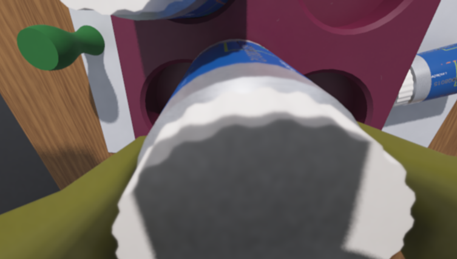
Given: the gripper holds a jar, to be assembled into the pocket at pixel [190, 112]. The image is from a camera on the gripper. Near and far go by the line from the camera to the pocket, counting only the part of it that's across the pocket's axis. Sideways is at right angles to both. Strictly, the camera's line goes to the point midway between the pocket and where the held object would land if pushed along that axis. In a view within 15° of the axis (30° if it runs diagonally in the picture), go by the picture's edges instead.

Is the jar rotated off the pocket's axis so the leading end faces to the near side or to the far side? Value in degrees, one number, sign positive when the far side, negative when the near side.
+3
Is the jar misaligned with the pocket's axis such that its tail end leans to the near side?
Yes
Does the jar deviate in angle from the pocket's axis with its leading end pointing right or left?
Left
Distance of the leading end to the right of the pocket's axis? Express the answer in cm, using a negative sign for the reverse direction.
+1.77
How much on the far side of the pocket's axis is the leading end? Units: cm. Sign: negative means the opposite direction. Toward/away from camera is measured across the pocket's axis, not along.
-2.00
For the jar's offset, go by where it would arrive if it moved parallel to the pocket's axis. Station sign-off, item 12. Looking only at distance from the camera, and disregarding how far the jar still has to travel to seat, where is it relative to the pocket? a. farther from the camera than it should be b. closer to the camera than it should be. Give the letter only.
b
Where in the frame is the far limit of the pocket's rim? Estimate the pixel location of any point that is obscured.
[178, 148]
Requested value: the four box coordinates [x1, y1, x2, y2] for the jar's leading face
[189, 43, 280, 134]
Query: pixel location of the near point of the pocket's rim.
[205, 67]
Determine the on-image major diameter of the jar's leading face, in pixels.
92
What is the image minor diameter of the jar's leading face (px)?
90
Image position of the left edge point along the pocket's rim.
[144, 94]
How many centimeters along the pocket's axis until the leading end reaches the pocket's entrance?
0.39 cm
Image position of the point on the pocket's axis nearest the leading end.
[188, 115]
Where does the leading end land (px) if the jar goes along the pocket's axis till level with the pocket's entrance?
[235, 91]
